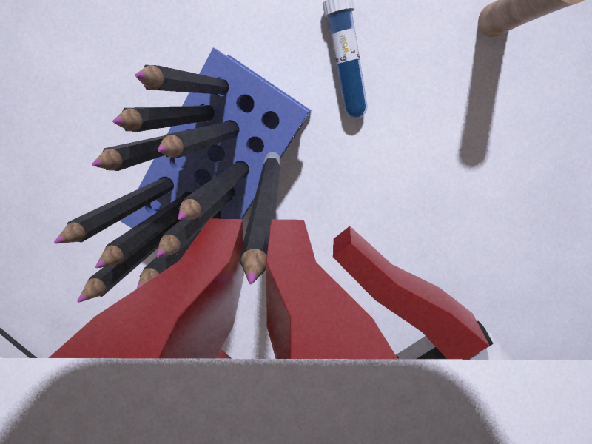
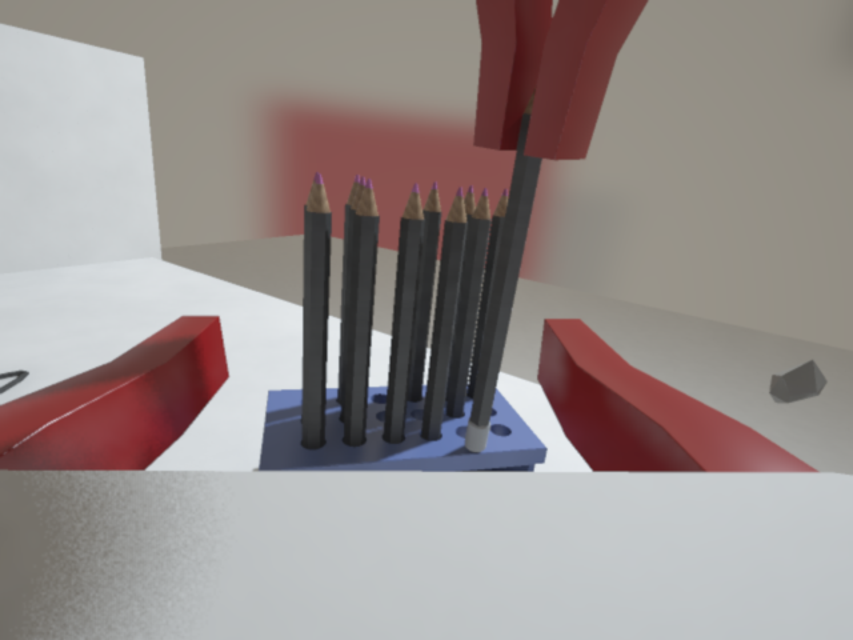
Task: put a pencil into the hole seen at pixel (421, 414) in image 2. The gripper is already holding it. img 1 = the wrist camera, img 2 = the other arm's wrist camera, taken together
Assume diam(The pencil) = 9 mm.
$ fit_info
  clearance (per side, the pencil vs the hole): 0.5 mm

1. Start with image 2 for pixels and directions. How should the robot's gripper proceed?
Swing the pencil's tail end 7° farther from the camera, pivoting on its leading end. Move the pencil 0.0248 m left and 0.0212 m farther from the camera. Then guide it straight in.
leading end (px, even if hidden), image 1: (272, 159)
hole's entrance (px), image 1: (216, 153)
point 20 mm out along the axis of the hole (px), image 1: (206, 158)
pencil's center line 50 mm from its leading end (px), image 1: (268, 184)
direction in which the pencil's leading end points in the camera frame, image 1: [-0.01, -0.37, 0.93]
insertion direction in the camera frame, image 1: [0.07, -0.28, 0.96]
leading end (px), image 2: (474, 446)
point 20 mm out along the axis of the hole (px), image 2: (425, 375)
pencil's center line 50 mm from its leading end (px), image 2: (494, 340)
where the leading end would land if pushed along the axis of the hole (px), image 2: (474, 449)
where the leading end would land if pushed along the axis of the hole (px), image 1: (272, 159)
